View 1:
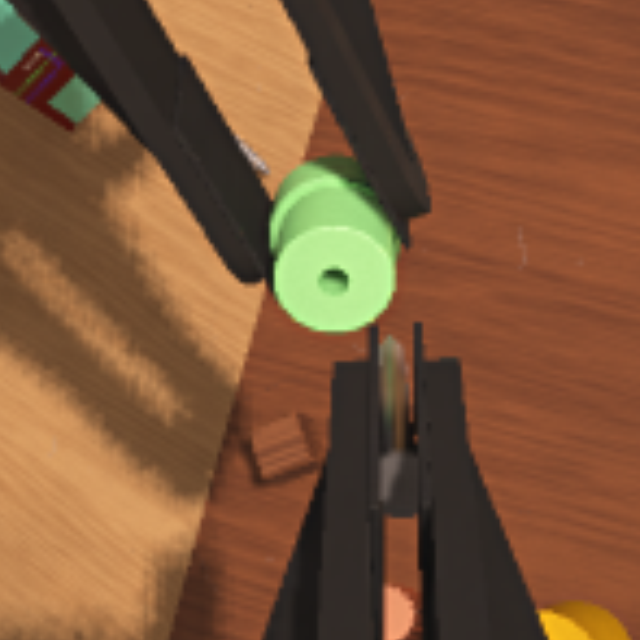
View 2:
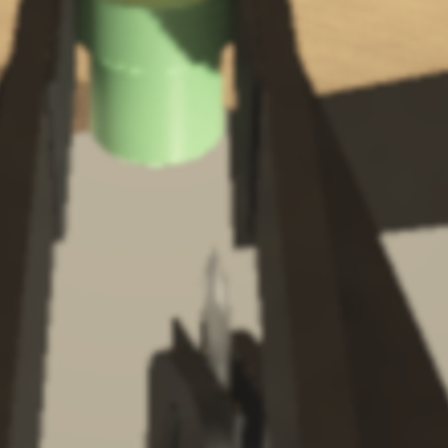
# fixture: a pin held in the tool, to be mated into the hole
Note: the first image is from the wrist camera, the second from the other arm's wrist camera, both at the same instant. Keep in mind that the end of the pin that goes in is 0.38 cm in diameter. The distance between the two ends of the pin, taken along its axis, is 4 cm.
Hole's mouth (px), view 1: x=334, y=281
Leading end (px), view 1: x=388, y=337
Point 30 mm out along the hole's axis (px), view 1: x=330, y=388
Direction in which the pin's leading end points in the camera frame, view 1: [-0.05, -0.48, 0.87]
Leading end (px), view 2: x=213, y=247
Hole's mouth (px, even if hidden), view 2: x=156, y=129
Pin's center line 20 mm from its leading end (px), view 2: x=219, y=357
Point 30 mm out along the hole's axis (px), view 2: x=158, y=301
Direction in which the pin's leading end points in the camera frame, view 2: [-0.07, -0.92, -0.38]
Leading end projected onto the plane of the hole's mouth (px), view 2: x=215, y=125
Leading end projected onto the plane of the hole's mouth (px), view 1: x=386, y=266
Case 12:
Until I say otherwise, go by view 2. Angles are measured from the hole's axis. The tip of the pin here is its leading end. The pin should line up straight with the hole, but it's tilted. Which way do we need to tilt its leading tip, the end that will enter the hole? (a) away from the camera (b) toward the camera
b
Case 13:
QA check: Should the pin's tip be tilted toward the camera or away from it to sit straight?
The tip should be tilted 4° toward the camera.
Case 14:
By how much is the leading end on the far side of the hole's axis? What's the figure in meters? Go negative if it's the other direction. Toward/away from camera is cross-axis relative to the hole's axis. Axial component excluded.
0.0012
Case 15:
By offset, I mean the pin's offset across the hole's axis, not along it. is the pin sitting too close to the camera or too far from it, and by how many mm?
too far from the camera, 1.2 mm
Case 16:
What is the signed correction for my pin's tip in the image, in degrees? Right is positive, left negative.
3°
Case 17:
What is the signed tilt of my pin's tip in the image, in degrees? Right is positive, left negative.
-3°
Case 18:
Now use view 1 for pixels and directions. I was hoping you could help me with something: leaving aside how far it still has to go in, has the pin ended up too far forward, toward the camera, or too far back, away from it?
forward
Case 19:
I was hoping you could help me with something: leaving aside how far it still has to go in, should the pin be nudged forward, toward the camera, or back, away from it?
back
